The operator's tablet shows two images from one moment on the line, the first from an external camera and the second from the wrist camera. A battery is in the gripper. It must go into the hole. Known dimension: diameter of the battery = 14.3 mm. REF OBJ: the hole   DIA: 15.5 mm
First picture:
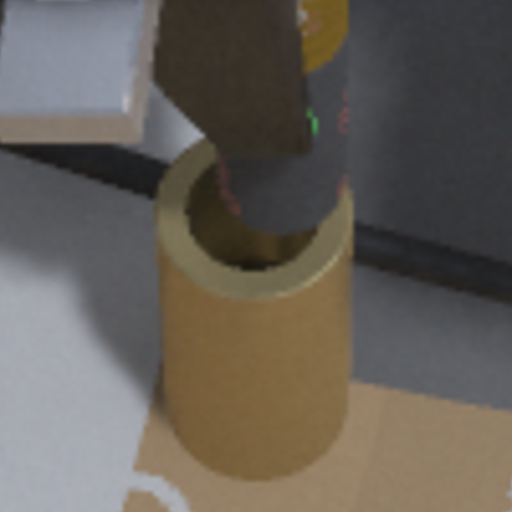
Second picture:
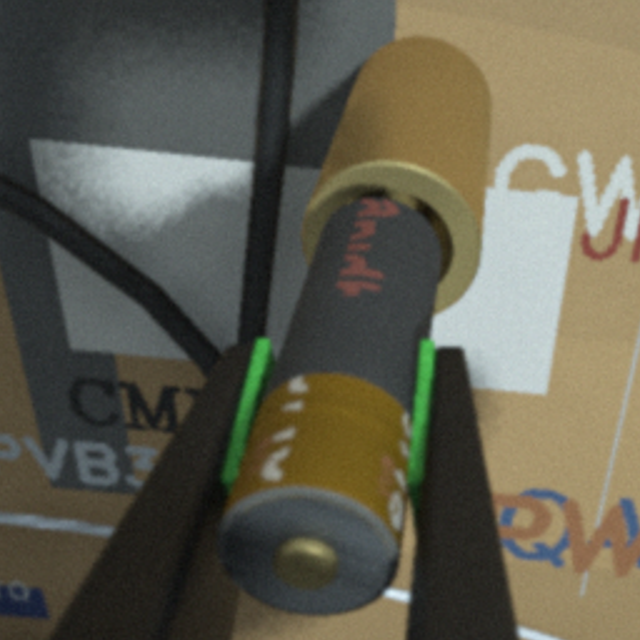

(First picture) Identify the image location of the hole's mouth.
(253, 210)
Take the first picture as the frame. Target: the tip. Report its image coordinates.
(282, 179)
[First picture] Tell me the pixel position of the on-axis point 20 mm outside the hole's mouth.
(251, 122)
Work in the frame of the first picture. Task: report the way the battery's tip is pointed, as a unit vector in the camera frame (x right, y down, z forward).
[0.01, 0.37, 0.93]
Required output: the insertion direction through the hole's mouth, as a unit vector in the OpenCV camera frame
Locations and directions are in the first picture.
[0.01, 0.37, 0.93]
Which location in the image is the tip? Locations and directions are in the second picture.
(380, 252)
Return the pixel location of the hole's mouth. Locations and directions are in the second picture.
(391, 247)
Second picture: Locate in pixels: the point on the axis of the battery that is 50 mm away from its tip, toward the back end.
(307, 558)
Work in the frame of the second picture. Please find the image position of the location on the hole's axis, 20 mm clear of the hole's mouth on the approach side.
(372, 334)
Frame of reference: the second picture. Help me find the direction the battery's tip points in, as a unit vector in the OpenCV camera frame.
[0.01, -0.62, 0.78]
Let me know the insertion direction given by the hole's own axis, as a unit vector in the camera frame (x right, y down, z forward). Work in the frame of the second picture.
[0.01, -0.62, 0.78]
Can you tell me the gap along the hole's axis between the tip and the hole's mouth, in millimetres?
7.3 mm
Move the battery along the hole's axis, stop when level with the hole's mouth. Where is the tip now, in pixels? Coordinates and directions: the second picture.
(387, 223)
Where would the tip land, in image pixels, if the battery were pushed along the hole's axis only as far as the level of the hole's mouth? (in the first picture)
(282, 211)
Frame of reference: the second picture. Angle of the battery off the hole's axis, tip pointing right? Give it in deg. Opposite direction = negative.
0
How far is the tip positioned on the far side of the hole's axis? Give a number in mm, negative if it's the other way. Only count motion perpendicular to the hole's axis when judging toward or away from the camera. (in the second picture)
-3.1
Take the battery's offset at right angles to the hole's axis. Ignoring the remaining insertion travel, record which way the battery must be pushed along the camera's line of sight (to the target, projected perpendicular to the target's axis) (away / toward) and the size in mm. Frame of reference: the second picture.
Away, 3.1 mm
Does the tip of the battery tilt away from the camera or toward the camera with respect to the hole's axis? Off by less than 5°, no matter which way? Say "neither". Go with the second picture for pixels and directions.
neither
